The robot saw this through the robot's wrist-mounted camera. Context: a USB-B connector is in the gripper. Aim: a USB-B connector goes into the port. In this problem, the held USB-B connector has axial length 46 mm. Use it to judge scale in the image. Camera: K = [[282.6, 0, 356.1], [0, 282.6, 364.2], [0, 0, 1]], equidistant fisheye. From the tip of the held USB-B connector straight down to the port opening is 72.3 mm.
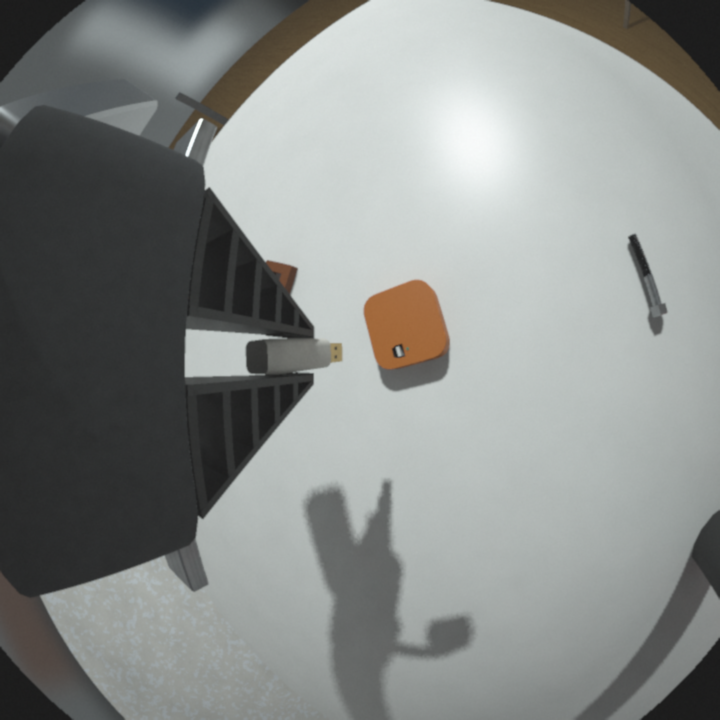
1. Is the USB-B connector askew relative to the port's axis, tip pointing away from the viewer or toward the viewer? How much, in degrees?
Away, 1 degree
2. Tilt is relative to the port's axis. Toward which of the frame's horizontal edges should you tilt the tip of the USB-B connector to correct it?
Toward the bottom edge
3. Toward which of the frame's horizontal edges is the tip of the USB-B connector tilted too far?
Toward the top edge
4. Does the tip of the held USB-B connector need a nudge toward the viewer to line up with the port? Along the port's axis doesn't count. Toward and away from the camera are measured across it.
Yes
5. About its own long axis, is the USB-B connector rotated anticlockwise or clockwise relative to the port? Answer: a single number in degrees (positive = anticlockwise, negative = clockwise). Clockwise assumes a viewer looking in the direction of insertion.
-16
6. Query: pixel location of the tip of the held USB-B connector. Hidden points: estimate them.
(335, 352)
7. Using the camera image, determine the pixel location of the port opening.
(398, 351)
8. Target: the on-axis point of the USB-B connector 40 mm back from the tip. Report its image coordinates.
(270, 356)
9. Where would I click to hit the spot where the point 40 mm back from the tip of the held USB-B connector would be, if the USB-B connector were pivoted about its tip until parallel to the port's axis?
(269, 351)
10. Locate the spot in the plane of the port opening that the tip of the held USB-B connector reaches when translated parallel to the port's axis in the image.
(393, 353)
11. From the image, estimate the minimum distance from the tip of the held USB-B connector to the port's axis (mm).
3.4 mm
